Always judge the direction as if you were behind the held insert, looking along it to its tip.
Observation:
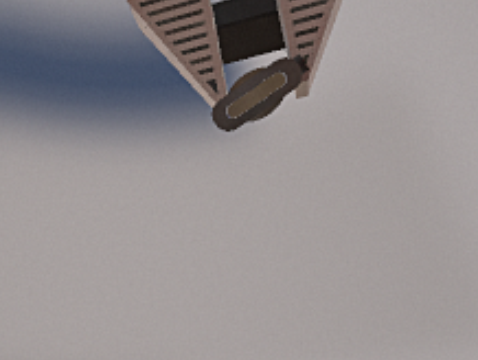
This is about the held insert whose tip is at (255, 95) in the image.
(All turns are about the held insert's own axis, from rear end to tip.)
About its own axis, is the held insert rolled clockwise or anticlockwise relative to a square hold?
clockwise
